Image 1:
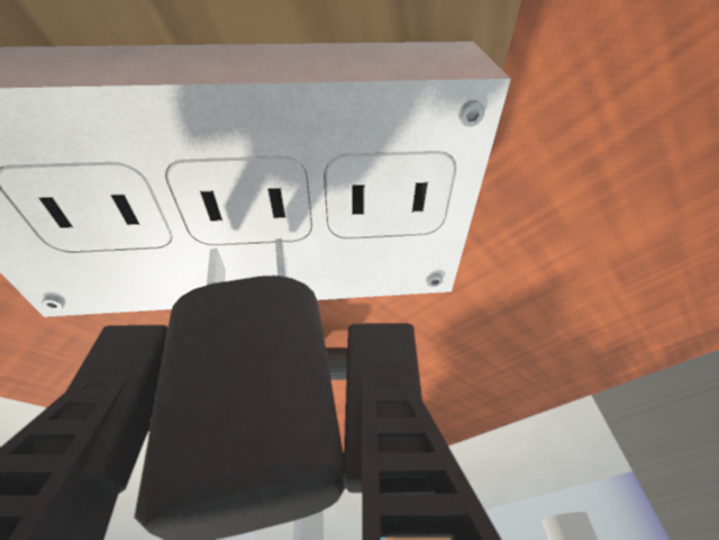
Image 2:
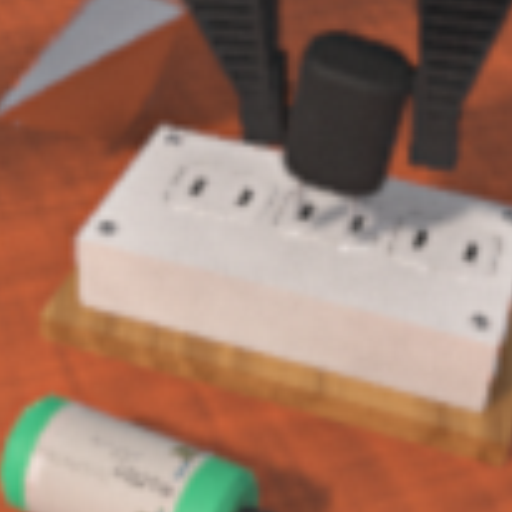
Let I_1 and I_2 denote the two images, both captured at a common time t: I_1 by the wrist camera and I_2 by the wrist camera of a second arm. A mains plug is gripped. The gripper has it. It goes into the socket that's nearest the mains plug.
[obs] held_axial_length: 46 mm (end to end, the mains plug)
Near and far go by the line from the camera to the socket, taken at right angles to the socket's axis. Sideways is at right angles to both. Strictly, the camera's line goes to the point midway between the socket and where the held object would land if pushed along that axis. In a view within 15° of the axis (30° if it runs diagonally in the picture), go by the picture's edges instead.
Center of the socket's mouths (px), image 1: (244,205)
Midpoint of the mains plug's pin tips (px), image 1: (249,253)
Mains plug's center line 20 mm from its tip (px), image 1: (250,333)
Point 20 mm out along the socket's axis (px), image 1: (228,279)
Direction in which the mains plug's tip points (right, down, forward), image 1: [-0.21, -0.70, 0.68]
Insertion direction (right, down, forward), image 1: [-0.09, -0.71, 0.70]
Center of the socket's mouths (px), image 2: (331,218)
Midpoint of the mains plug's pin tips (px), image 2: (322,223)
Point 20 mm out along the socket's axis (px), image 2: (337,149)
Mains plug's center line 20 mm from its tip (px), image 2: (337,155)
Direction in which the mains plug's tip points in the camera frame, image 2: [-0.08, 0.67, 0.74]
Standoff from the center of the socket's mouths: 0.0045 m
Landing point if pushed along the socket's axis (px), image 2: (320,238)
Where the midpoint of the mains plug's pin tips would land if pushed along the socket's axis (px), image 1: (252,238)

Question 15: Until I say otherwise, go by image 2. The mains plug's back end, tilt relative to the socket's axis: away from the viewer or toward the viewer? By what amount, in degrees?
2° toward

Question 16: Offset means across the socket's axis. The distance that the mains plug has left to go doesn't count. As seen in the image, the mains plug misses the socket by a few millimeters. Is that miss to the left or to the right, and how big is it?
To the left, 2.3 mm

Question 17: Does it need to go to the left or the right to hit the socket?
right

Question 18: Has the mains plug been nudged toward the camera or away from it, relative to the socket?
Toward it

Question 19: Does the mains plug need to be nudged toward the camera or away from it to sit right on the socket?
Away from it

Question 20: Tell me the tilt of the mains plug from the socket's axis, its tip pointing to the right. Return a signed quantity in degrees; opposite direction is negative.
-7

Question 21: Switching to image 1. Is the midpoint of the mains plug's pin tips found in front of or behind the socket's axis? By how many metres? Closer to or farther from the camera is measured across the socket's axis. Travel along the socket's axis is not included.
0.0085 m behind

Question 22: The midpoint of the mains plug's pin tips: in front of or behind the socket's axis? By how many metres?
0.0085 m behind
